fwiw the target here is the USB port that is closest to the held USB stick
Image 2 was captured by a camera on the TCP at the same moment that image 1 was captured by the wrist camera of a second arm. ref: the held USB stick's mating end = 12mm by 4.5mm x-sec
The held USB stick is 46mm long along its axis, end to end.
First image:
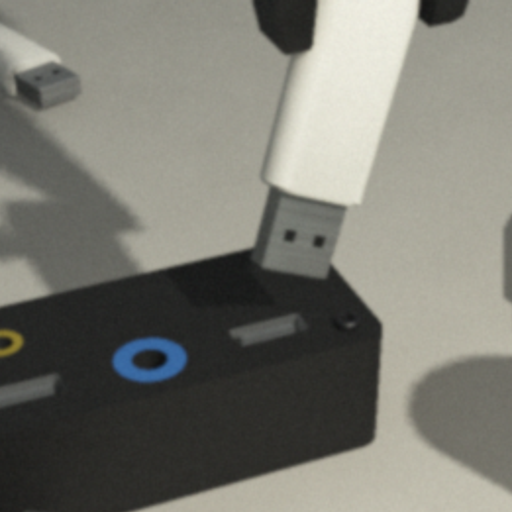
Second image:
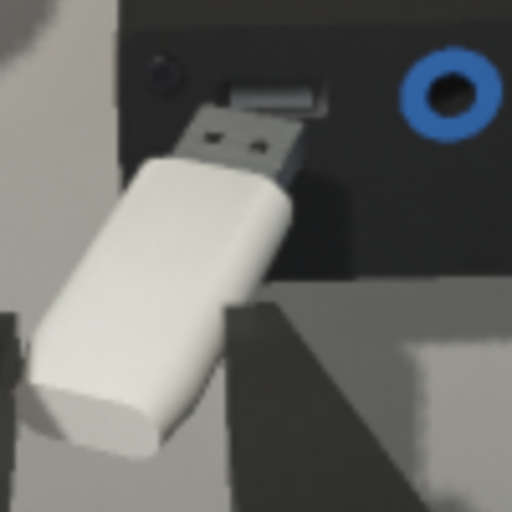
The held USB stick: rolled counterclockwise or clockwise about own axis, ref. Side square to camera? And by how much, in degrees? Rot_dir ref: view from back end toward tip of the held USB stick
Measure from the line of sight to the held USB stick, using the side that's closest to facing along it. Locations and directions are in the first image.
Counterclockwise, 30°
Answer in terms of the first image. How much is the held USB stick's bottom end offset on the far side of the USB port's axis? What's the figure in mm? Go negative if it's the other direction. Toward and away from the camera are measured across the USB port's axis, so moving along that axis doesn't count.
-1.0
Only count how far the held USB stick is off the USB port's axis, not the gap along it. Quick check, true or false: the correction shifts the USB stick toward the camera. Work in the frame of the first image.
False
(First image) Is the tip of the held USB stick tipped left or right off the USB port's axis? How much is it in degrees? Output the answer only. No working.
Left, 16°
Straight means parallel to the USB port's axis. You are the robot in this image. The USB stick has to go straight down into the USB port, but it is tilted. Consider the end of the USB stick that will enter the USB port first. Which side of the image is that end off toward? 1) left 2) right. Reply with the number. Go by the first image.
1
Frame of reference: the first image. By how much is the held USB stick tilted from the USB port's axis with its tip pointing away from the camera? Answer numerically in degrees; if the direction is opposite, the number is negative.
-18
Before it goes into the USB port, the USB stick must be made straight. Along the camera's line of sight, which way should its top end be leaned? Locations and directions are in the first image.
Toward the camera
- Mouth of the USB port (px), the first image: (269, 329)
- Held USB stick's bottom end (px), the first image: (288, 270)
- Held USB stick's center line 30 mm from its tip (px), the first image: (344, 67)
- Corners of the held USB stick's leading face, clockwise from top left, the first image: (249, 259), (313, 271), (326, 280), (261, 269)
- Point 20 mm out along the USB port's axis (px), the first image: (267, 216)
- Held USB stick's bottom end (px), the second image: (254, 128)
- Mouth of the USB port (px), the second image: (271, 99)
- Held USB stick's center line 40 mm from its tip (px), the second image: (109, 378)
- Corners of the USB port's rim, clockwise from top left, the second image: (217, 80), (326, 78), (325, 118), (217, 120)
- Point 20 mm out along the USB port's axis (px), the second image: (282, 182)
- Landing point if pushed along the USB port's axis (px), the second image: (249, 83)
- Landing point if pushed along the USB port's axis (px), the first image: (288, 332)
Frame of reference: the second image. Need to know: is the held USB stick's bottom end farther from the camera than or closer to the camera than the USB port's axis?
Closer
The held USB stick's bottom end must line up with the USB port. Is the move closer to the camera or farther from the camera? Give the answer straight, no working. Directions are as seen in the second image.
Farther
